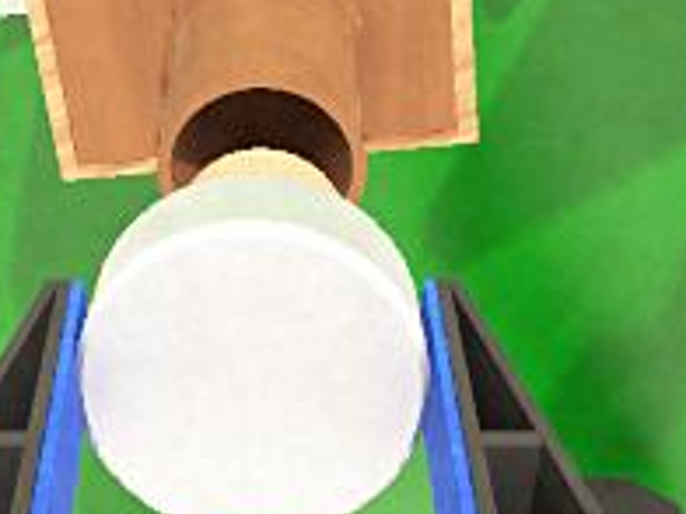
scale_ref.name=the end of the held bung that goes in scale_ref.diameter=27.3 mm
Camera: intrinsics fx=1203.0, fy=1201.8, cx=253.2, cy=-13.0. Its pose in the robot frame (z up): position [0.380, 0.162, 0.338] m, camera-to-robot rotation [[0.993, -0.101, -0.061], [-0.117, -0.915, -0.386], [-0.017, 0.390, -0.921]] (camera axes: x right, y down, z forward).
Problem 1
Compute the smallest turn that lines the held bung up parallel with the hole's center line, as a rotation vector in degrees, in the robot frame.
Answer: [8, 0, 0]
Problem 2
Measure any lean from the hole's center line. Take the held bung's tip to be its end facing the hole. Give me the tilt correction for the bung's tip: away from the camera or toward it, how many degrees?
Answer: Toward the camera, 8°
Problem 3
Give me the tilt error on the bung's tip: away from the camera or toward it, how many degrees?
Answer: Away from the camera, 8°
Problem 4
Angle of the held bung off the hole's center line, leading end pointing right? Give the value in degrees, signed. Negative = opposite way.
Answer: 1
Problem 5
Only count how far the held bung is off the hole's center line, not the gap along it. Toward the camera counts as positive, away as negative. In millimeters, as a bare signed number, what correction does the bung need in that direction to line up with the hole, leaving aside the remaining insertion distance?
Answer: -2
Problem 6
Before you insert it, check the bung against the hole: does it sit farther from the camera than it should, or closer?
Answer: Closer
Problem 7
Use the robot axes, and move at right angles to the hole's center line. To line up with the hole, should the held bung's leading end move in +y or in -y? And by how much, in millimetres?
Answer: -y, 2 mm
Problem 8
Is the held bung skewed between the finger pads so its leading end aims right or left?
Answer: right
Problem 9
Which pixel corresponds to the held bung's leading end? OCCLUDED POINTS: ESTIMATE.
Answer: [261, 228]
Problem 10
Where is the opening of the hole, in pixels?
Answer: [261, 169]
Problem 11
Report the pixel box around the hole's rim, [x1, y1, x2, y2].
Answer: [170, 87, 353, 245]
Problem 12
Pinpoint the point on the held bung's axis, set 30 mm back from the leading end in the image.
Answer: [254, 346]
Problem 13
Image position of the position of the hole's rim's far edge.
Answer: [260, 245]
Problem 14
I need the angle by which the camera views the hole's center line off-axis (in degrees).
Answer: 32 degrees
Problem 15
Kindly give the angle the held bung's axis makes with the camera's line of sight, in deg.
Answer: 26 degrees
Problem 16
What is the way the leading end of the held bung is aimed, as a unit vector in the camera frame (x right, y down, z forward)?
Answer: [0.03, -0.25, 0.97]
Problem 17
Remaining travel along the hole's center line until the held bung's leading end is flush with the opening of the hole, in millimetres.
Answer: 19 mm
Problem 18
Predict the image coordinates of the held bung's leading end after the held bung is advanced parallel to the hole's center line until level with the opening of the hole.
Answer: [262, 156]
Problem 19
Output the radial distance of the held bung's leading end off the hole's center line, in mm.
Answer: 2 mm
